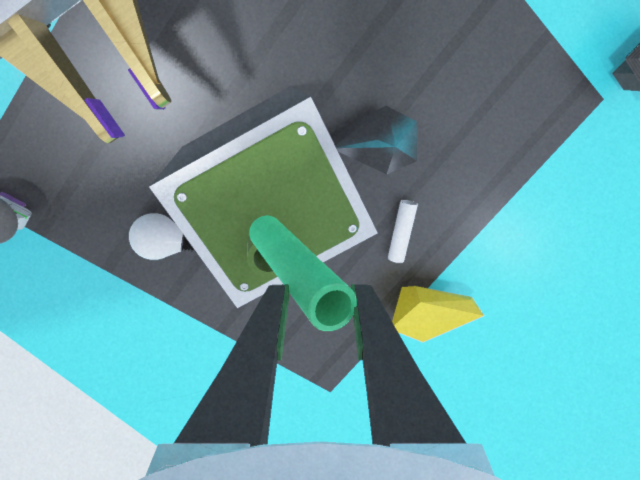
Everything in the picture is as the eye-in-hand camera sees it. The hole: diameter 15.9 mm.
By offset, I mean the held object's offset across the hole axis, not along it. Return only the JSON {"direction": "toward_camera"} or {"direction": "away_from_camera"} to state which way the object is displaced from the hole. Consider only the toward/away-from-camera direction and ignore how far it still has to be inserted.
{"direction": "toward_camera"}
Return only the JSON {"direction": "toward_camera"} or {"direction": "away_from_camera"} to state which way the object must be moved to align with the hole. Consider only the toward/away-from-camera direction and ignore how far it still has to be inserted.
{"direction": "away_from_camera"}
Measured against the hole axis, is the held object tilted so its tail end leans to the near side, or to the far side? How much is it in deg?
3.1° to the near side
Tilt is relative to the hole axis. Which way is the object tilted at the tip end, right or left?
Left
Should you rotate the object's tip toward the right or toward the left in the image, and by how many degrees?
Toward the right, 12.6°
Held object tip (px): [265, 231]
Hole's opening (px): [268, 258]
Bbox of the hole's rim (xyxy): [253, 244, 284, 271]
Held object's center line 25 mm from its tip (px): [281, 248]
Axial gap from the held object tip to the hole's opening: 14.8 mm
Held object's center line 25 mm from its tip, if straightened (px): [268, 253]
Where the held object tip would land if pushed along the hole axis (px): [264, 221]
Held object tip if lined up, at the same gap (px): [270, 270]
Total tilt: 13.0°
